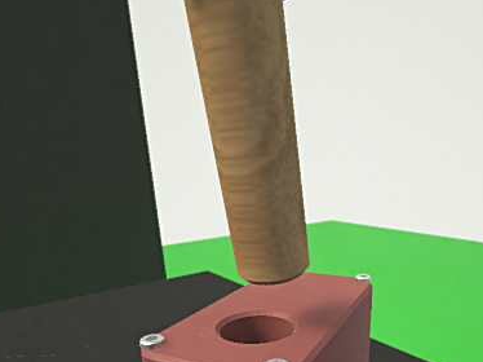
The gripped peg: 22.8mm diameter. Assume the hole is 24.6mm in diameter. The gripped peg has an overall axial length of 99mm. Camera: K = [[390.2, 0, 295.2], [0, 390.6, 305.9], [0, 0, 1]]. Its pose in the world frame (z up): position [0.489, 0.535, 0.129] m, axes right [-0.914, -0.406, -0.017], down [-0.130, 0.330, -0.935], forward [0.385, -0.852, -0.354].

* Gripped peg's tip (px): (274,272)
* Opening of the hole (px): (257,325)
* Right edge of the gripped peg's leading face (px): (303,268)
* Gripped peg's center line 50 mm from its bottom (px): (247,92)
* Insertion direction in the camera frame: [0.02, 0.94, 0.35]
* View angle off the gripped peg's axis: 68°
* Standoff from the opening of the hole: 18.1 mm
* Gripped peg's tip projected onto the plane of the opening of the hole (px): (276,325)
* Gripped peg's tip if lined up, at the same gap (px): (254,272)
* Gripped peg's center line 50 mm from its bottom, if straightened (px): (267,92)
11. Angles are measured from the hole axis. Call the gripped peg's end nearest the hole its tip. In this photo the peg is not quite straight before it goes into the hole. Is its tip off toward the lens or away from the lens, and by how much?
Away from the lens, 6°
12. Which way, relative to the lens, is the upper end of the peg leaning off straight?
Toward the lens
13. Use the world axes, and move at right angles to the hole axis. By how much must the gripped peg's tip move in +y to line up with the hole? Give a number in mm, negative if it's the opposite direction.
2.3
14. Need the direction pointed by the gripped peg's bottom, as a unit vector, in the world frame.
[-0.04, -0.15, -0.99]
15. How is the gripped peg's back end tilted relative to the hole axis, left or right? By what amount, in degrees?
Left, 6°
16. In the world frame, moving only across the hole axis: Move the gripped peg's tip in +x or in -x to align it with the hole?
+x
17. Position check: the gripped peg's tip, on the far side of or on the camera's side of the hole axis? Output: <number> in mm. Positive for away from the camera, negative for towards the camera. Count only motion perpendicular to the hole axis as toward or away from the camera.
-0.9
